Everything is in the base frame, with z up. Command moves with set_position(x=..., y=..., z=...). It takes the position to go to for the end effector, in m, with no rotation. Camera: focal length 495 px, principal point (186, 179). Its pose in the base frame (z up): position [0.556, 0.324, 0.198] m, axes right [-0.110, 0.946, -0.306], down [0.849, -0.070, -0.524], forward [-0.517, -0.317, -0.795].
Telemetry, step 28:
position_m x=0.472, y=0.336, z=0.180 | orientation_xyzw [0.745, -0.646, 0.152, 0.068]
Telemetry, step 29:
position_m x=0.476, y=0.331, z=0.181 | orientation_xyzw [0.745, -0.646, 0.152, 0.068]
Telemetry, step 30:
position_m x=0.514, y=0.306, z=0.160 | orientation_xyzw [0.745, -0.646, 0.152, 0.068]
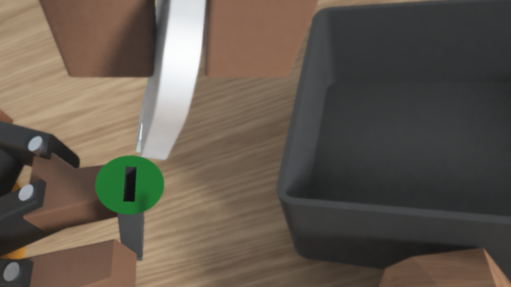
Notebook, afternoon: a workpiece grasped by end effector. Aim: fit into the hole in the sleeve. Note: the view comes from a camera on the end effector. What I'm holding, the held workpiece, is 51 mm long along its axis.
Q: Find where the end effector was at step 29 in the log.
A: x=0.476, y=0.331, z=0.181

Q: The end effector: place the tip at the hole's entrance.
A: set_position(x=0.517, y=0.300, z=0.150)

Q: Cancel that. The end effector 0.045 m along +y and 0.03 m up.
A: set_position(x=0.514, y=0.351, z=0.190)
